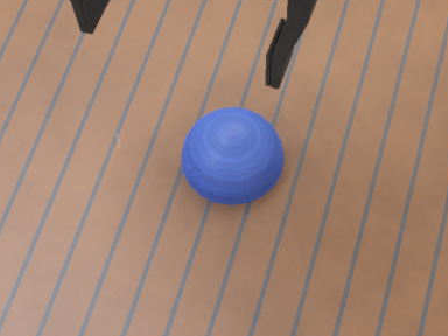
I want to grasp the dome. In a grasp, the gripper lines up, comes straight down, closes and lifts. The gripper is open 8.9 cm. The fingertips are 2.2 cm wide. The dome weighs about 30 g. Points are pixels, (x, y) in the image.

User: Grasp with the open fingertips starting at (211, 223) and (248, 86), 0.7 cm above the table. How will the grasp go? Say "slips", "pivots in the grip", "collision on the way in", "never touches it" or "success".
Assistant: success
